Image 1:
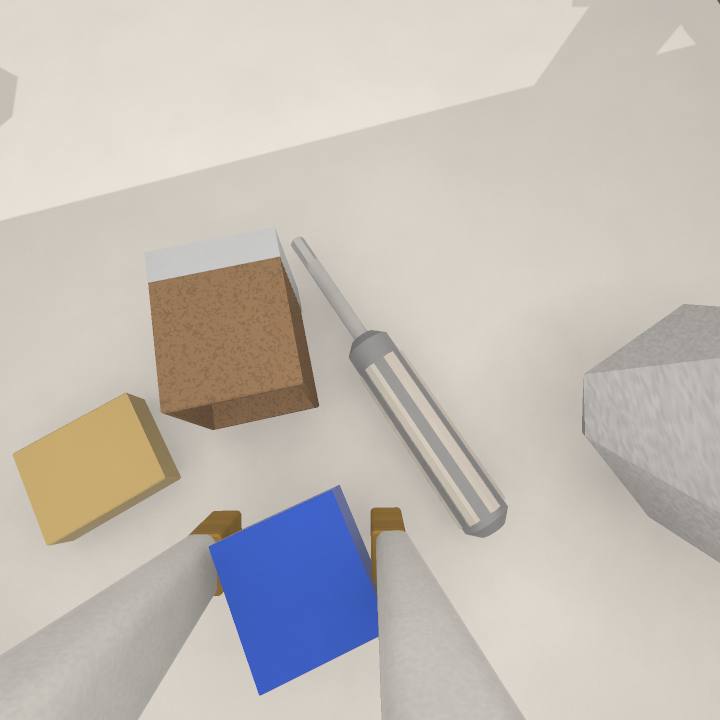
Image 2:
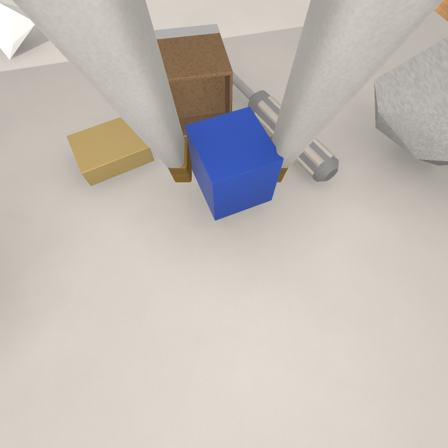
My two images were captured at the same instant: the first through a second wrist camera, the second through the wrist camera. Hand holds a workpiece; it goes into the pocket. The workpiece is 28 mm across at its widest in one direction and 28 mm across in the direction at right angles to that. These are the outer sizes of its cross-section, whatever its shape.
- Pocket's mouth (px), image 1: [251, 410]
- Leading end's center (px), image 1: [283, 511]
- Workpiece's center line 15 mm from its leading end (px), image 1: [306, 572]
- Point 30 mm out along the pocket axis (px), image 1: [269, 527]
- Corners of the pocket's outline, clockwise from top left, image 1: [169, 413], [298, 385], [314, 407], [215, 429]
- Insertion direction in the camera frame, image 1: [-0.21, -0.94, 0.25]
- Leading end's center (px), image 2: [218, 141]
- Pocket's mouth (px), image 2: [200, 107]
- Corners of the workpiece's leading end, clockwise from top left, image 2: [184, 125], [249, 106], [244, 153], [192, 170]
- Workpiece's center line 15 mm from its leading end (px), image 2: [231, 165]
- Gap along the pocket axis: 0.0268 m
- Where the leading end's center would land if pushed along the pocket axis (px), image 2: [208, 101]
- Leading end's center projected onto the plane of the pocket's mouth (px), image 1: [266, 404]
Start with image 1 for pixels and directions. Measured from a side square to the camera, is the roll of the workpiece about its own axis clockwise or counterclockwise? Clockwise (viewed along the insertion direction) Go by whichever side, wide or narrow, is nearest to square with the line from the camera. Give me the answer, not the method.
Counterclockwise
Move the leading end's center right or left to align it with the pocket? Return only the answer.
Left
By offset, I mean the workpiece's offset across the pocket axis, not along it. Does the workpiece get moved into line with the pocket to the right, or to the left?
left
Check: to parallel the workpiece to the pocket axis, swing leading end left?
No
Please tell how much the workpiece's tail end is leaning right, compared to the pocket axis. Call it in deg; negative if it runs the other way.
11.8
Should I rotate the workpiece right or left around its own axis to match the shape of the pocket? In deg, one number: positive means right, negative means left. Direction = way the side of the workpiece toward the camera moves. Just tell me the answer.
0.0
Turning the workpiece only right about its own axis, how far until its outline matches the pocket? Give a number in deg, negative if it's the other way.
0.0
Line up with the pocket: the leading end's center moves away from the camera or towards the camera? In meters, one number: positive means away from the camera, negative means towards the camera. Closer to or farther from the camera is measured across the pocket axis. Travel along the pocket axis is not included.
0.0036
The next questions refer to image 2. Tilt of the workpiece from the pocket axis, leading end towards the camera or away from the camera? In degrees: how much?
3.5° towards
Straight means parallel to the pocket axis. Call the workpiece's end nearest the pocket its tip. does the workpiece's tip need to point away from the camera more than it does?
yes
